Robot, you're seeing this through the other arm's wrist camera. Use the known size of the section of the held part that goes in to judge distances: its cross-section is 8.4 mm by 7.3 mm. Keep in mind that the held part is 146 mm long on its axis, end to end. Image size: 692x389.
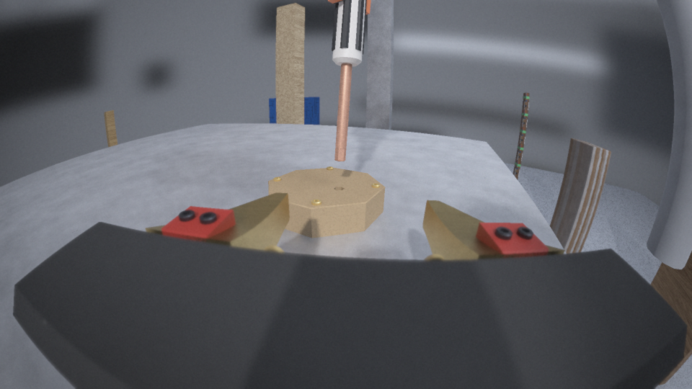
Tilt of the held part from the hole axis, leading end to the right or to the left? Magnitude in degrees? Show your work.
Leading end at [340, 160]
50 mm back along its center line: [344, 95]
If it were straight, that would be at [340, 95]
The difference has a component of 3.8 px to the right
At about 1.35 px/mm, that's 3.8 / 1.35 = 2.8 mm
Its top leans asin(2.8 / 50) = 3° that way, so its leading end points to the left
So: 3° left

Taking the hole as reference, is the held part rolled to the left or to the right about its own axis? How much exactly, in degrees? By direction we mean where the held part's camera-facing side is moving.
Unclear from this view: probably between 36° left and 7° right. I'd look again from closer, or from another side.

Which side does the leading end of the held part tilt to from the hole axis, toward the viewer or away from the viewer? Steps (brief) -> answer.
If it were straight, the held part would be seen about 76° from end-on
It's seen about 82° from end-on
Its top leans 82 - 76 = 6° away from the viewer, so its leading end points toward the viewer
So: toward
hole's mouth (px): [339, 188]
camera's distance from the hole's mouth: 20.3 cm
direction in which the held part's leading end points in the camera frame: [-0.07, 0.97, 0.25]
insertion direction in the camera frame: [-0.01, 0.94, 0.35]
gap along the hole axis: 21.7 mm
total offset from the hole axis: 3.2 mm
